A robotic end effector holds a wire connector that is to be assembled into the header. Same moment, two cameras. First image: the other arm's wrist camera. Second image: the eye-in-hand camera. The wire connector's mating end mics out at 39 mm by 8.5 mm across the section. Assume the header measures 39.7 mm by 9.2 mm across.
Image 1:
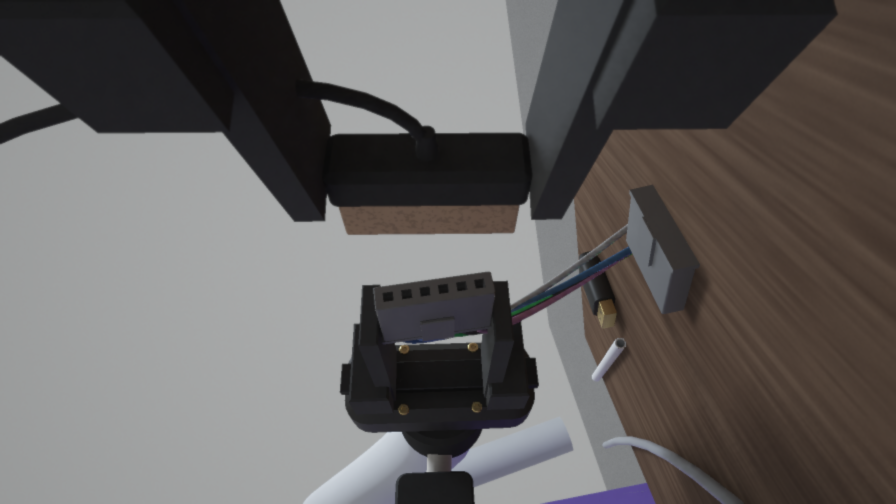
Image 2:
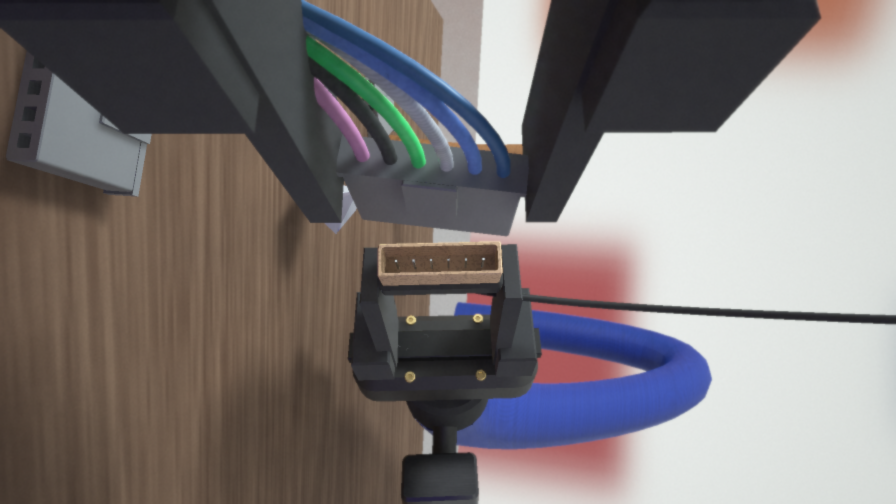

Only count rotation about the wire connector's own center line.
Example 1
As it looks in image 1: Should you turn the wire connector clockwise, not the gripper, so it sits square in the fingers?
Yes
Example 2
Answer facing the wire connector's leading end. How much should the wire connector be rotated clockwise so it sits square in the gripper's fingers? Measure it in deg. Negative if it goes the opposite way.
7.2
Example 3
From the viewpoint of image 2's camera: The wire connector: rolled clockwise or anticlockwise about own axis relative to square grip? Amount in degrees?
Clockwise, 7.2°
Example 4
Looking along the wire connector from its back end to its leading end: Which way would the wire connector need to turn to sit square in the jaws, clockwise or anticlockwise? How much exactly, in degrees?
Anticlockwise, 7.2°
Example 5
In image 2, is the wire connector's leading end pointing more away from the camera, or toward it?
Away
